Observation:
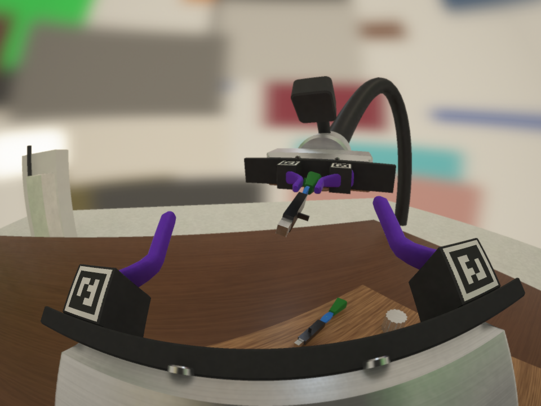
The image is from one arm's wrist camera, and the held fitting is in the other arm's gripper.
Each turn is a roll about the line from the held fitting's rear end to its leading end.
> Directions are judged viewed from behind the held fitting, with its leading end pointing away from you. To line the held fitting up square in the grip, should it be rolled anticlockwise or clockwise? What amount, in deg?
Clockwise, 14.2°

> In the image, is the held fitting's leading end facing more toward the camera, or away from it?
Toward
